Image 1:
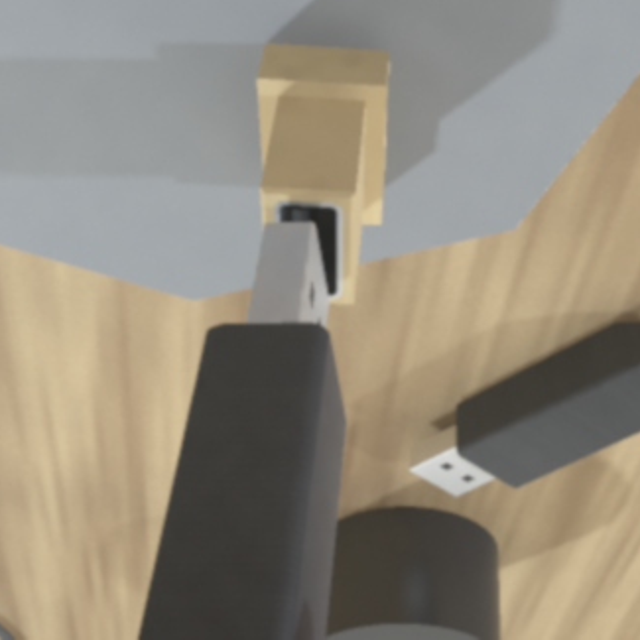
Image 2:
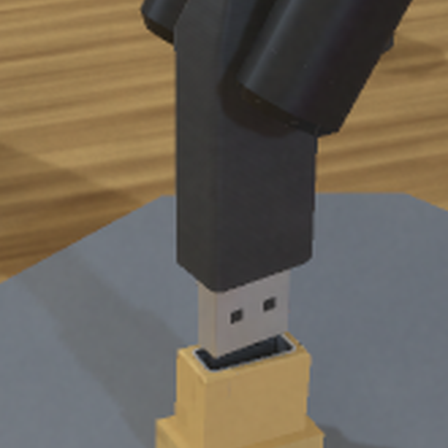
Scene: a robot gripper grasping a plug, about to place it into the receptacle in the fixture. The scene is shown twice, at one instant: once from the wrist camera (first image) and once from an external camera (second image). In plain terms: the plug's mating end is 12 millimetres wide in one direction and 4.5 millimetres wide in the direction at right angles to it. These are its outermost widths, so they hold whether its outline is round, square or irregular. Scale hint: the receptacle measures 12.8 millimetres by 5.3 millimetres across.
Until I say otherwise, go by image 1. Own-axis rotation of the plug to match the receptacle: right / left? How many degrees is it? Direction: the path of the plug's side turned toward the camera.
Right, 6°
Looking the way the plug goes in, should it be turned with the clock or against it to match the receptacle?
With it
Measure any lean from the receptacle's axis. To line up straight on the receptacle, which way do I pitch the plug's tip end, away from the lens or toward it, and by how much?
Away from the lens, 2°
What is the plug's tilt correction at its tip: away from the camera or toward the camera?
The tip needs 2° away from the camera.
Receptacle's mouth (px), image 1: (309, 251)
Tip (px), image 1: (298, 262)
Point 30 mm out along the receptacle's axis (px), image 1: (264, 565)
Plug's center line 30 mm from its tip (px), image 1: (247, 590)
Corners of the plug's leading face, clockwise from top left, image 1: (264, 220), (314, 220), (329, 301), (283, 301)
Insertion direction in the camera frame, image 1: [-0.02, -0.66, 0.75]
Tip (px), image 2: (242, 337)
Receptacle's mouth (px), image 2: (244, 350)
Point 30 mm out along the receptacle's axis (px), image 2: (256, 152)
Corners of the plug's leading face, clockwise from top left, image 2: (196, 343), (270, 316), (288, 332), (214, 359)
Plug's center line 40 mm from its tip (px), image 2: (247, 65)
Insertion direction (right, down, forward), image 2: [-0.02, 0.77, 0.64]
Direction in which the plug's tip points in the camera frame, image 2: [0.02, 0.76, 0.64]
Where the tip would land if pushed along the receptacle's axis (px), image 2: (242, 347)
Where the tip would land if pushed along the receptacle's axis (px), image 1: (300, 250)
